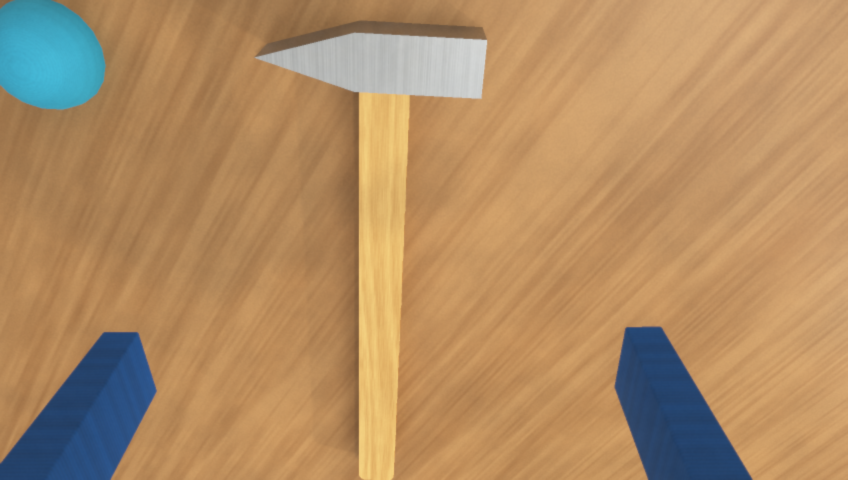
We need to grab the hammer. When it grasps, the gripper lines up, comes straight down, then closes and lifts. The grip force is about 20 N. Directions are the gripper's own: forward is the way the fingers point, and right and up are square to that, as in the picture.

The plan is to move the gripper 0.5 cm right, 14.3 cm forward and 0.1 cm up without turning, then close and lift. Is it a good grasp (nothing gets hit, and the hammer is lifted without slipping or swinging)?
No

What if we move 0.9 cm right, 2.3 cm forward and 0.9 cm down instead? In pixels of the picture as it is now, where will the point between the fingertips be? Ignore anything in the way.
(429, 326)
